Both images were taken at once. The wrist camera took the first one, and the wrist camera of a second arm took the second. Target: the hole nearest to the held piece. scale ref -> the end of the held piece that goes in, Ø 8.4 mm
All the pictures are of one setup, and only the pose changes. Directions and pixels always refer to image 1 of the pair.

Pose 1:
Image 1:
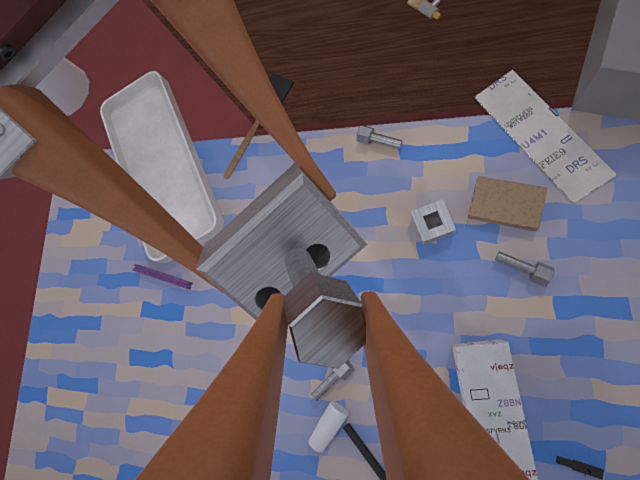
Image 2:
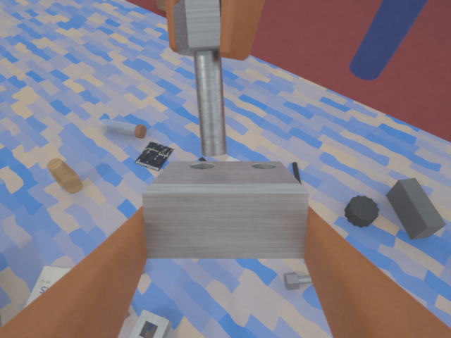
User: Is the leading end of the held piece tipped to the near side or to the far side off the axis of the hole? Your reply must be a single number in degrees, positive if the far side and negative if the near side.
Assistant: +2
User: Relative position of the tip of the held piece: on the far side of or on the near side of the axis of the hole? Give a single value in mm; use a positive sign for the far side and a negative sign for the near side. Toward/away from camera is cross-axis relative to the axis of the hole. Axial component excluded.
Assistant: -3.5
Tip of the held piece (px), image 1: (297, 260)
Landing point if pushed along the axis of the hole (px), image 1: (295, 254)

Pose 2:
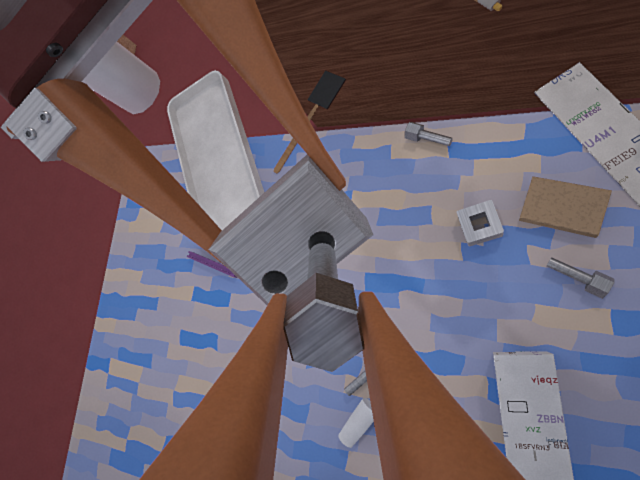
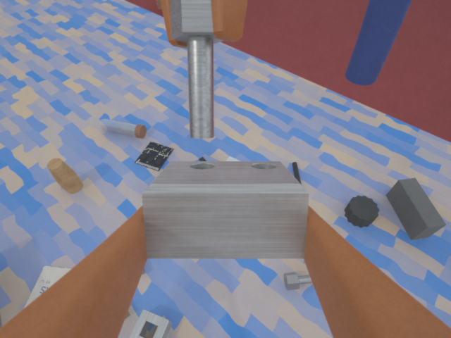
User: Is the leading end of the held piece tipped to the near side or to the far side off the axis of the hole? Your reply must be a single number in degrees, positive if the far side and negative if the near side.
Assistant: 0
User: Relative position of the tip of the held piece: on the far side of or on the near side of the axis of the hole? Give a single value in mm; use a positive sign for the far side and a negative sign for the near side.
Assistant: 0.0
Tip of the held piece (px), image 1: (322, 255)
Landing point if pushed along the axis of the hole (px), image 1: (321, 244)

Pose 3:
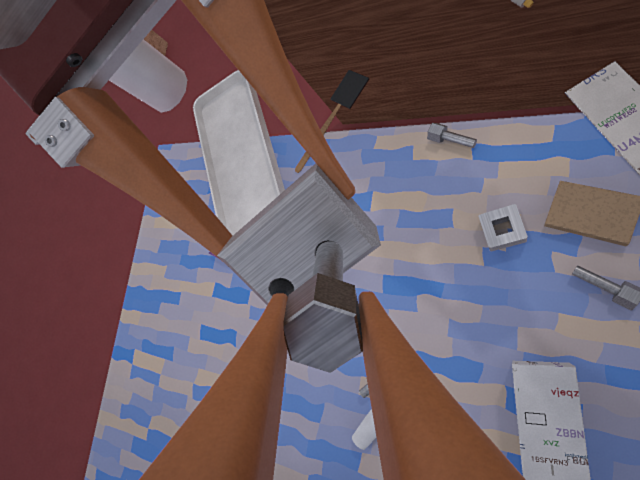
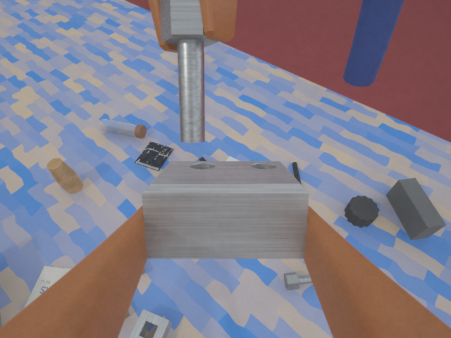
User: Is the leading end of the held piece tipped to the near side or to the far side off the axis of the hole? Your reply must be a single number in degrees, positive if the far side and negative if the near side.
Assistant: -1
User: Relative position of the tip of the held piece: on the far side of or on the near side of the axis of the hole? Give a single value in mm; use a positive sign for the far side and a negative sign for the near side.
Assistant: -3.7
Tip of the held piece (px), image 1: (329, 254)
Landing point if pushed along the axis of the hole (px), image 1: (330, 243)

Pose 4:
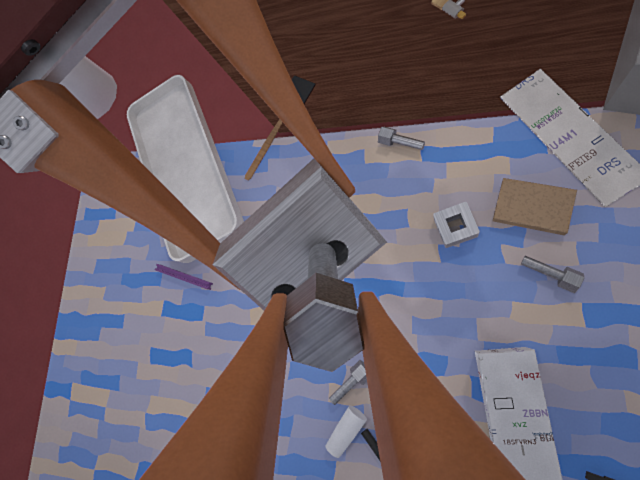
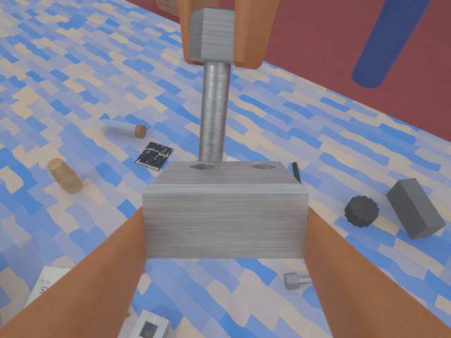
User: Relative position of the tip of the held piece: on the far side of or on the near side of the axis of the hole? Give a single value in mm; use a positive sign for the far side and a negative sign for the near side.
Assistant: -2.2
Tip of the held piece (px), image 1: (322, 255)
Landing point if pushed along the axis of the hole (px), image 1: (321, 252)
